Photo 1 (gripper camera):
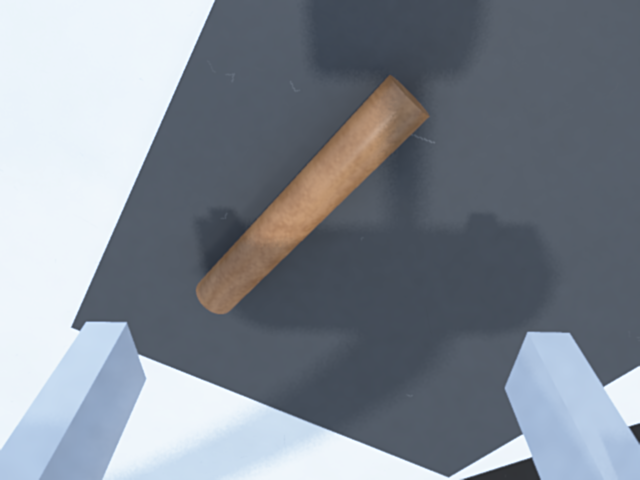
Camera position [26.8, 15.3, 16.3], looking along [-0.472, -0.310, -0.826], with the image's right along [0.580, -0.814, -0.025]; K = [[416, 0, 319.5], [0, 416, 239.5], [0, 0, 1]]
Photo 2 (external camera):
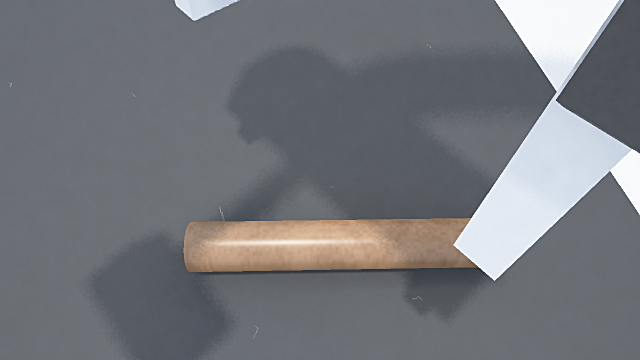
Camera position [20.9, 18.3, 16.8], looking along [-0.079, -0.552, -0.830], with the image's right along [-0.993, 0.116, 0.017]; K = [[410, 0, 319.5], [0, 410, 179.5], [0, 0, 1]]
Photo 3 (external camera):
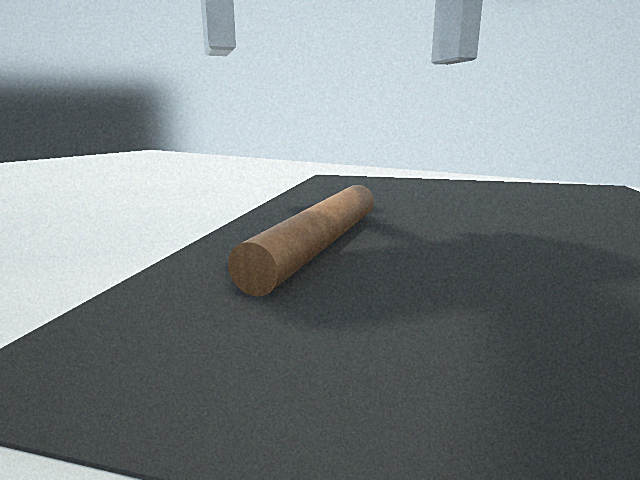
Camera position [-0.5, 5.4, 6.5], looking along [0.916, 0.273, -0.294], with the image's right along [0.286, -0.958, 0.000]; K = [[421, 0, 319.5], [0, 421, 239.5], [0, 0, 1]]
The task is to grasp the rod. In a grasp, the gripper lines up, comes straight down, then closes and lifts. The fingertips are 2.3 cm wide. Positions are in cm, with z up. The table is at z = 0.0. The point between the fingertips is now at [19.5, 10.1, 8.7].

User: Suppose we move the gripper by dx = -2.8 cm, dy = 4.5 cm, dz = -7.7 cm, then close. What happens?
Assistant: A finger hits the rod on the way in.

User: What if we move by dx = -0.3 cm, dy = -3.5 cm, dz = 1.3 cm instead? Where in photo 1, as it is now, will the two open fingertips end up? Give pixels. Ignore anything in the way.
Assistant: [235, 442] and [607, 452]

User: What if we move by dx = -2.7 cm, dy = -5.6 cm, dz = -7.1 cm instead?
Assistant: [282, 312] and [493, 317]

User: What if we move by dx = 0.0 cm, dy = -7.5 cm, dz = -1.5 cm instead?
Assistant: [352, 401] and [639, 409]

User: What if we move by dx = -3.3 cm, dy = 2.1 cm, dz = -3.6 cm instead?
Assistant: [88, 297] and [367, 303]
